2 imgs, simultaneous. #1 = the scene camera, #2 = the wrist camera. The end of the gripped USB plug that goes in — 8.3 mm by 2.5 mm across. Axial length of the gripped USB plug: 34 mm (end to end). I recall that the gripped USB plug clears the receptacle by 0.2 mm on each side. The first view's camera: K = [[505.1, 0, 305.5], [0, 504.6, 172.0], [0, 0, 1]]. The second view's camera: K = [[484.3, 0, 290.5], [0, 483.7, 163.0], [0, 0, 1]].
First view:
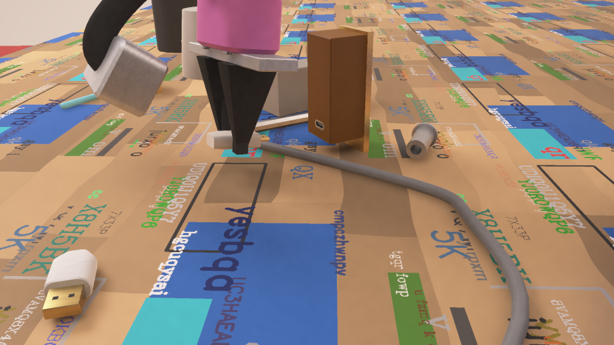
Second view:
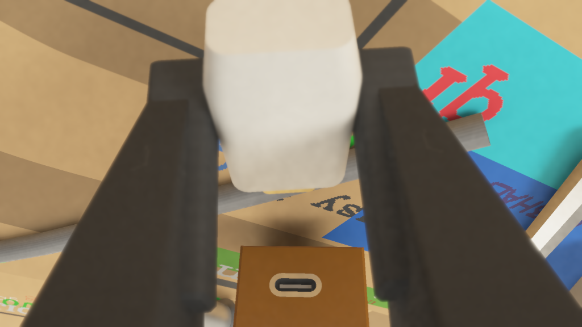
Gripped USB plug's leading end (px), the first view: x=266, y=137
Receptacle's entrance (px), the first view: x=319, y=124
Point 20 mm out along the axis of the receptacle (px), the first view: x=290, y=130
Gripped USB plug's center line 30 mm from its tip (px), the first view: x=217, y=140
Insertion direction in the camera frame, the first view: [0.87, -0.21, 0.44]
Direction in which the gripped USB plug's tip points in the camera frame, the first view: [0.87, -0.08, 0.49]
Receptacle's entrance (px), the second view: x=295, y=285
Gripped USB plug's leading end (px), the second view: x=288, y=185
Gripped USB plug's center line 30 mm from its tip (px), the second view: x=280, y=53
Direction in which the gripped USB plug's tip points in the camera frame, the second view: [0.02, 0.46, 0.89]
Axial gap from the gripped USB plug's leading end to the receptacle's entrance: 36 mm
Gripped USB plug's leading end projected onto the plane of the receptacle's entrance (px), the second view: x=293, y=278
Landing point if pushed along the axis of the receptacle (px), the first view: x=319, y=127
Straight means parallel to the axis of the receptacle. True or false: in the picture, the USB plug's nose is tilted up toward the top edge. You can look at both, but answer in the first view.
False
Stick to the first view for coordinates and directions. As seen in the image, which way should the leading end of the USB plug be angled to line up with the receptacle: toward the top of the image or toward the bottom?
top
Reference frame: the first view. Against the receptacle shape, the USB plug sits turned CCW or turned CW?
CCW
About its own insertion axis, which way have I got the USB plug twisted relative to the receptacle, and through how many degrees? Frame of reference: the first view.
Counterclockwise, through 4 degrees.
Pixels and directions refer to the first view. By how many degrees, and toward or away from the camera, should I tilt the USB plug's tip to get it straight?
3 degrees, toward the camera.
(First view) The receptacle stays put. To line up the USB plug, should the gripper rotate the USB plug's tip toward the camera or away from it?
Rotate the tip 3° toward the camera.
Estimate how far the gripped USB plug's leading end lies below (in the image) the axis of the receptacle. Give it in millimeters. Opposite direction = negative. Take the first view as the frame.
2
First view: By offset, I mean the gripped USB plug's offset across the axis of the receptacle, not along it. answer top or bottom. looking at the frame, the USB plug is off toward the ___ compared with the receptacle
bottom
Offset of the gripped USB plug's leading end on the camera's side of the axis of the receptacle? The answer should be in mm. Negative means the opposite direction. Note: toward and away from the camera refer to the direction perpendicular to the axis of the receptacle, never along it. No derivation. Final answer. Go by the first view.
0
